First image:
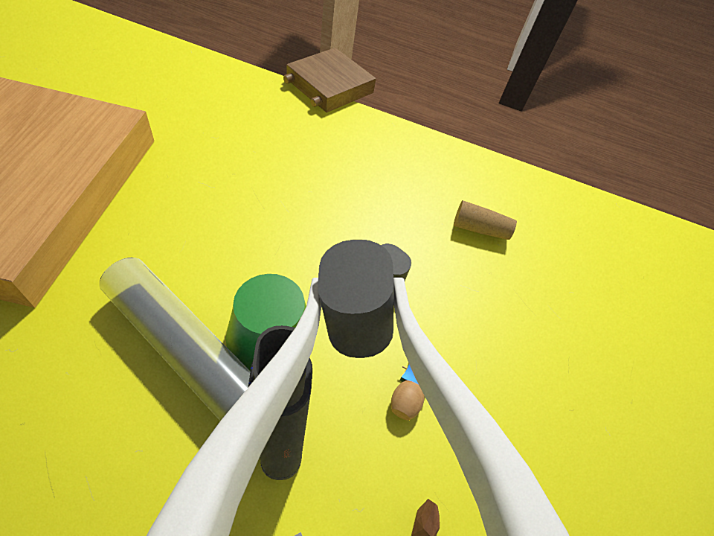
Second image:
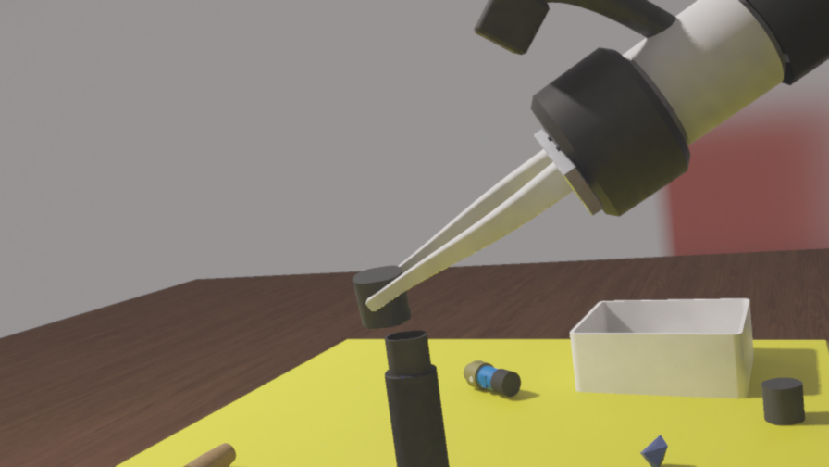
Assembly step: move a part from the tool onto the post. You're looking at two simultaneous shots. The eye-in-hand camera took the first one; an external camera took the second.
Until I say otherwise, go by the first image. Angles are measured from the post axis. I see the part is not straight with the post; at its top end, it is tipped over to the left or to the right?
It is tipped to the left.
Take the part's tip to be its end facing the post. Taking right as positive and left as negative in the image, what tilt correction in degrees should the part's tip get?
-11.5°
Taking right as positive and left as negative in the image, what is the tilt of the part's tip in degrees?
11.5°
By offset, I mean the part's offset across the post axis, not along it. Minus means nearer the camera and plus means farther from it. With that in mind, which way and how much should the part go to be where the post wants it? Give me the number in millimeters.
-14 mm
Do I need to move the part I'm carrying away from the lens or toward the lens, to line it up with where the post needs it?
I need to move it toward the lens.
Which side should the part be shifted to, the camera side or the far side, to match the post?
The camera side, 14 mm.
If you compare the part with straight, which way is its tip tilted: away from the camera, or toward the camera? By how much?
Toward the camera, 1.6 degrees
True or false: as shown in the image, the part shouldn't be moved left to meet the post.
False
